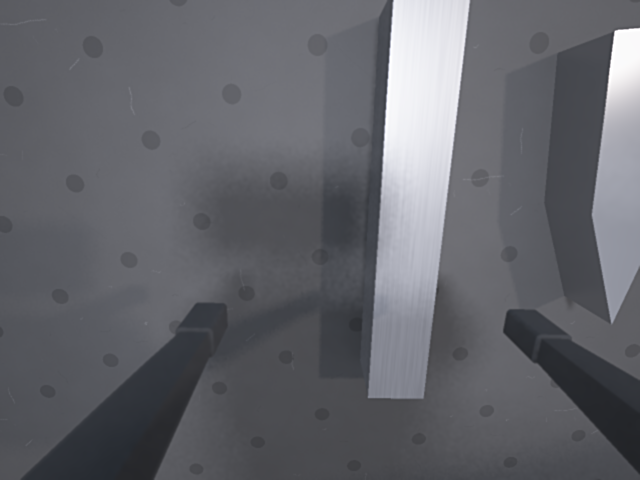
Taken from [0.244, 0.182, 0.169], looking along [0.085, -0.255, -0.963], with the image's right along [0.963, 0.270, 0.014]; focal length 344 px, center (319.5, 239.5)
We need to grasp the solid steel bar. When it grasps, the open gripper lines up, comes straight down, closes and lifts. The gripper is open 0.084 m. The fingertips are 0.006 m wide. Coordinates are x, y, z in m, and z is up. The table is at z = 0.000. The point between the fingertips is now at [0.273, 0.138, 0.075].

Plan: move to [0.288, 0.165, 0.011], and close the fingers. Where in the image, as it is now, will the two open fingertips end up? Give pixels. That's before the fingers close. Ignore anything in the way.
[307, 205] and [486, 210]

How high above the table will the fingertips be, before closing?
0.011 m

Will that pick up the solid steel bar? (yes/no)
yes

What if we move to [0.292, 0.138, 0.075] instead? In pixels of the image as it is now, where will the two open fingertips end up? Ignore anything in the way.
[290, 330] and [560, 335]

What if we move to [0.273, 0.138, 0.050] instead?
[244, 282] and [468, 287]
